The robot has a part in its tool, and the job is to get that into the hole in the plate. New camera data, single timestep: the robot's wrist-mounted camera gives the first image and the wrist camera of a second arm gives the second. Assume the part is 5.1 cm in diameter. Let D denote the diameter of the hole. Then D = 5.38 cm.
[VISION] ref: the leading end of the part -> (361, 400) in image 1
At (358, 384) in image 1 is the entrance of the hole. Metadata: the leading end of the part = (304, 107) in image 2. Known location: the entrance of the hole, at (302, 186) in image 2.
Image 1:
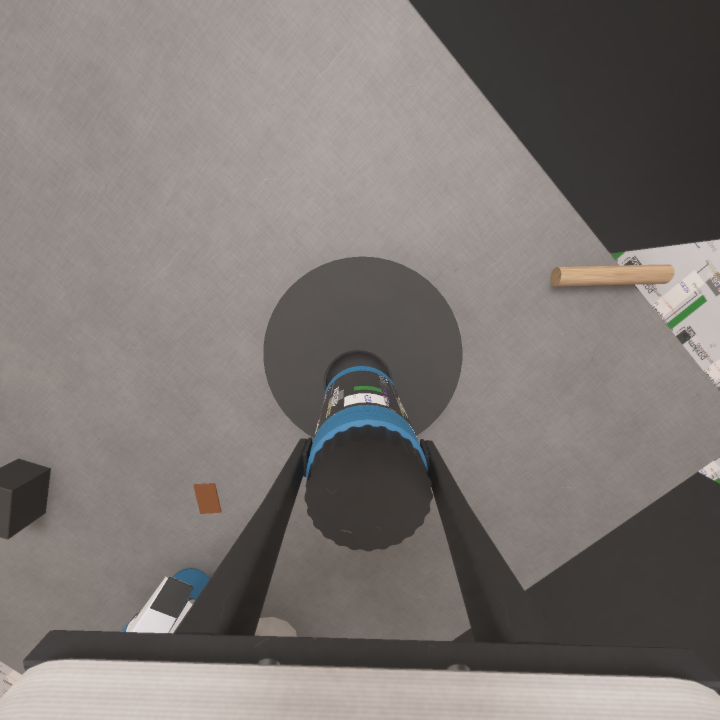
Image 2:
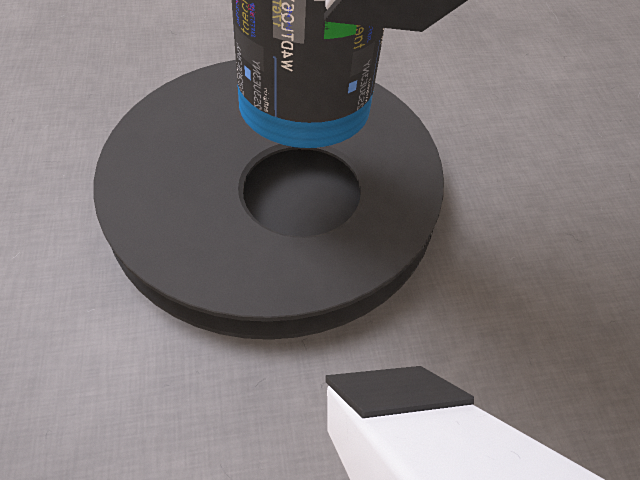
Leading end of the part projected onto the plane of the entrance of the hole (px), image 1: (362, 382)
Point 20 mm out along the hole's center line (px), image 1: (357, 392)
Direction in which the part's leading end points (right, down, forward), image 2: [-0.06, 0.61, 0.79]
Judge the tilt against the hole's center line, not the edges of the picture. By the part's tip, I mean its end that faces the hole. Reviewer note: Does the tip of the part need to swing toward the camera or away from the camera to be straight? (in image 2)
The tip needs to swing 2° away from the camera.
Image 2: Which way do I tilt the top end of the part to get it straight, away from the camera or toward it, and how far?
Toward the camera, 2 degrees
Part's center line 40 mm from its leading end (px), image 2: (309, 9)
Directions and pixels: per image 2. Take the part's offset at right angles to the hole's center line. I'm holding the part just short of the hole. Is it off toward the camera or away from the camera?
It's off away from the camera.
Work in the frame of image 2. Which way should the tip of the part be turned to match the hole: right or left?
Right
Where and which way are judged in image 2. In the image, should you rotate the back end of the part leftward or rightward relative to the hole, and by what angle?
Leftward, 2°
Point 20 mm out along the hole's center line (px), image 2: (302, 154)
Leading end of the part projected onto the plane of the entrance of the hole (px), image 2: (303, 180)
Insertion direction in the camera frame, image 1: [0.02, -0.23, 0.97]
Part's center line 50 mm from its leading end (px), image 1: (363, 434)
